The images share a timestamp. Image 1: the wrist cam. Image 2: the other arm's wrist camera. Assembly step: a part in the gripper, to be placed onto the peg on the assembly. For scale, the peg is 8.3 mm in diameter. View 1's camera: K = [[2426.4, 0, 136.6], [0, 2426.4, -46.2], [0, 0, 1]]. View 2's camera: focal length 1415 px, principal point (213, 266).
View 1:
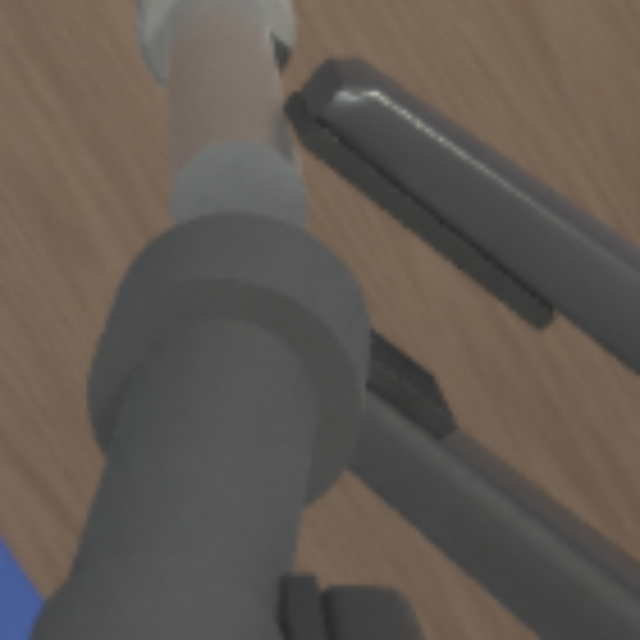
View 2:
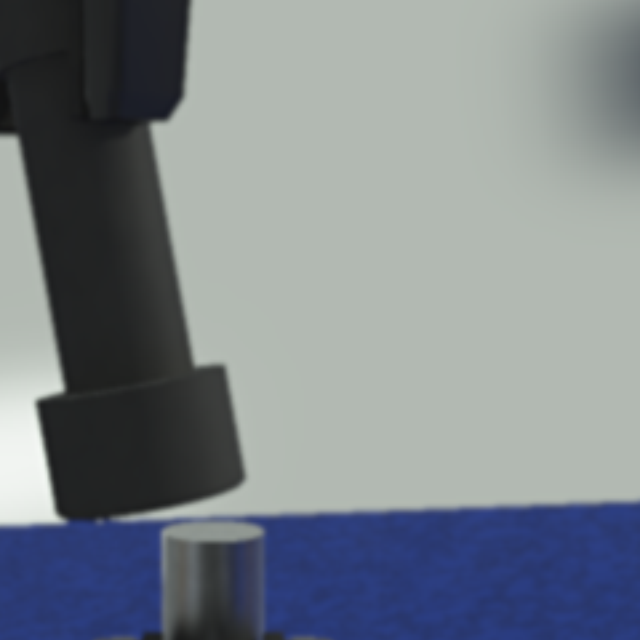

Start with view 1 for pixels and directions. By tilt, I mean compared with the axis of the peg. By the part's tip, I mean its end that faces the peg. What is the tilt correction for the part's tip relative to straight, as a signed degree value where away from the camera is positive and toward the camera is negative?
+6°

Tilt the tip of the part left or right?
Left

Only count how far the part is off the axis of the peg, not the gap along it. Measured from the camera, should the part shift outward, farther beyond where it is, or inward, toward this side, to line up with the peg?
Inward

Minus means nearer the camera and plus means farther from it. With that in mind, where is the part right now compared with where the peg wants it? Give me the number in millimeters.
+6.5 mm

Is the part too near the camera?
No
